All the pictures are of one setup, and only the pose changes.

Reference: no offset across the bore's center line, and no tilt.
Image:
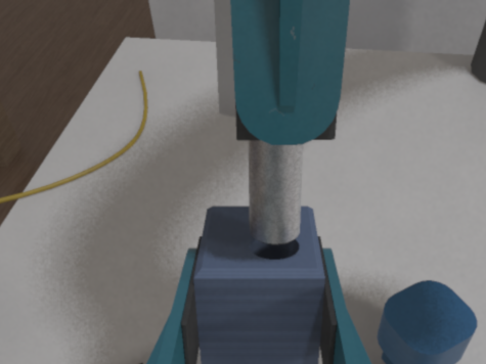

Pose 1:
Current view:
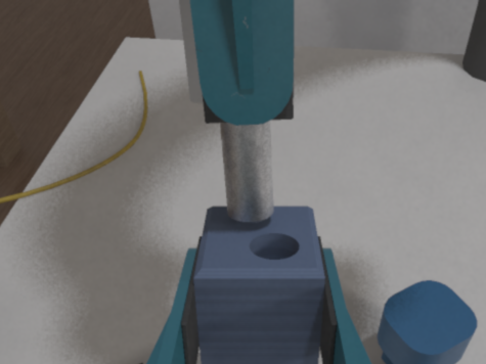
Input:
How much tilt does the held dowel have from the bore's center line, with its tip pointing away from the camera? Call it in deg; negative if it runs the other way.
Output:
-2
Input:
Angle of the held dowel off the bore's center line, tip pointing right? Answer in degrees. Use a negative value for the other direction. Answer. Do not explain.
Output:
3
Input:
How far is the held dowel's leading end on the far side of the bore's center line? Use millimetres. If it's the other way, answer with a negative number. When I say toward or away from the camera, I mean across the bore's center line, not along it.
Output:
12.7
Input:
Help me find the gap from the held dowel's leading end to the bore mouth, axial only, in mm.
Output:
2.4 mm

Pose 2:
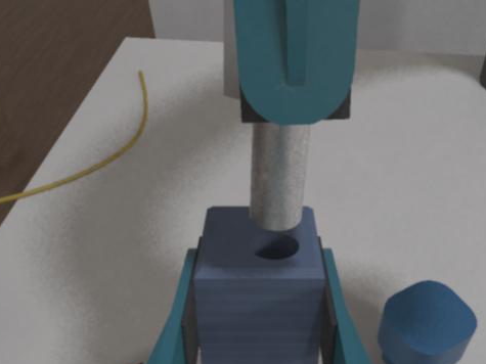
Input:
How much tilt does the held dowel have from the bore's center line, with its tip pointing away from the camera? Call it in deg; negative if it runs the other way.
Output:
5
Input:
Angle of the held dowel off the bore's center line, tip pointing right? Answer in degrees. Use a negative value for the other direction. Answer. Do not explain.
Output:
-3
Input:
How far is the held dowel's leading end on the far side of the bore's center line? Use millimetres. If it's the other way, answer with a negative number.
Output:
-1.6
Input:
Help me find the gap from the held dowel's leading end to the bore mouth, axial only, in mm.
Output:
9.0 mm

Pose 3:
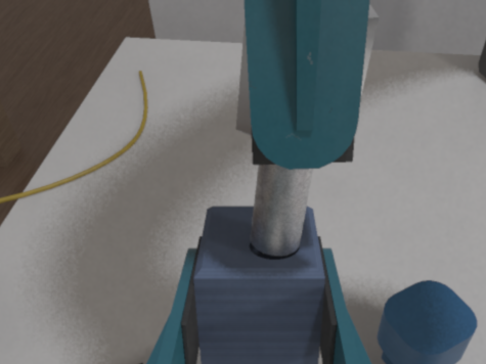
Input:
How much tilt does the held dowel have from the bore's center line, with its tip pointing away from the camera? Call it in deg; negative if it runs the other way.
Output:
5
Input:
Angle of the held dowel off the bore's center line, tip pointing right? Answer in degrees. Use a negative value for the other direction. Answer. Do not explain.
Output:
-6
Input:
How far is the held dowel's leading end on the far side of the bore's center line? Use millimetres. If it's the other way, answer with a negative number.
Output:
0.0
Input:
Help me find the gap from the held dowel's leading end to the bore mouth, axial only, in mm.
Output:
0.9 mm

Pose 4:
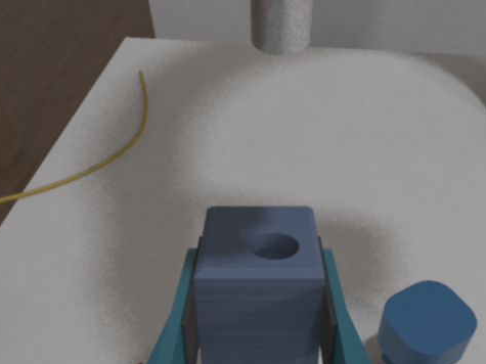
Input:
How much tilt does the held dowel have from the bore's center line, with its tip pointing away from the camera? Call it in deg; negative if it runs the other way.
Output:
20
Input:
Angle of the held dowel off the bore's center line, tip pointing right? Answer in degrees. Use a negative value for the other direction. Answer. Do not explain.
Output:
-1
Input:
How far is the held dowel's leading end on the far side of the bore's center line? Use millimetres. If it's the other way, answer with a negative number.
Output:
5.2
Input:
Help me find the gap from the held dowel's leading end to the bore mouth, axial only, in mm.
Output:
49.2 mm

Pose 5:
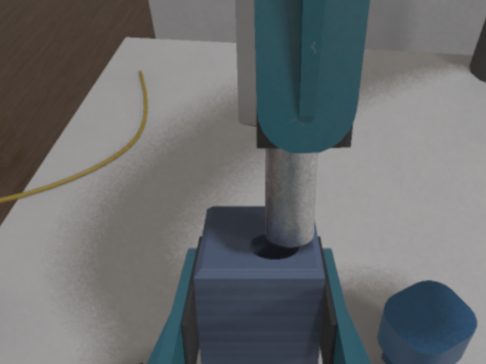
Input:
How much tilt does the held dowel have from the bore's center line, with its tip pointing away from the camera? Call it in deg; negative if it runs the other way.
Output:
0
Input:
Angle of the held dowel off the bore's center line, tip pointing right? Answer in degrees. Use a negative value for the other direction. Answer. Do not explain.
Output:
0
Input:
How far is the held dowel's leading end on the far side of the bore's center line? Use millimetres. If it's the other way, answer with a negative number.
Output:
3.7
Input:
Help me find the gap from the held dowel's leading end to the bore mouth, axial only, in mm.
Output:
0.6 mm

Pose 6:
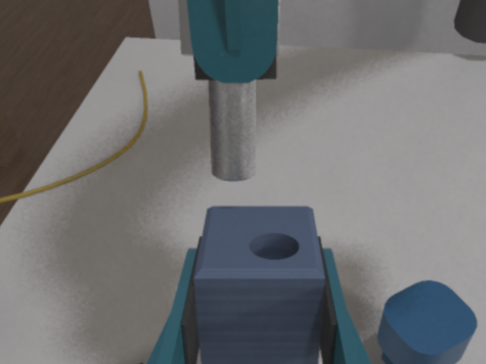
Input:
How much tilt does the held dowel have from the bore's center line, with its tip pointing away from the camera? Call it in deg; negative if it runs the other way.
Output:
-6
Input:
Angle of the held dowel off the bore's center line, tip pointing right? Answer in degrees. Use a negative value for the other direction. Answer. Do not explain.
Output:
-1
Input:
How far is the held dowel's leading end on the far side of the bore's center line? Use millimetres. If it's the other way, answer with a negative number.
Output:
24.1
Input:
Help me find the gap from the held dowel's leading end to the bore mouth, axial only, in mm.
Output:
9.1 mm

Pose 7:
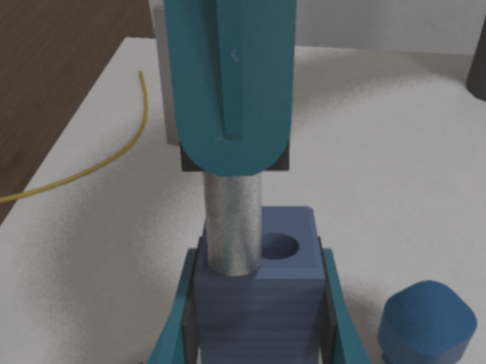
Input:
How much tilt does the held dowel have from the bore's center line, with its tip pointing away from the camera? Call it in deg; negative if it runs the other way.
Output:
1
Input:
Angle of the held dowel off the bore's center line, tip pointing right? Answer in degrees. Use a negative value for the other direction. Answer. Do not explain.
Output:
0
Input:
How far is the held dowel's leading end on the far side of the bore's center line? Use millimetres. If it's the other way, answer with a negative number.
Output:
-9.2
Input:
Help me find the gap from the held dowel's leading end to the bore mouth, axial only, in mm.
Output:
0.9 mm
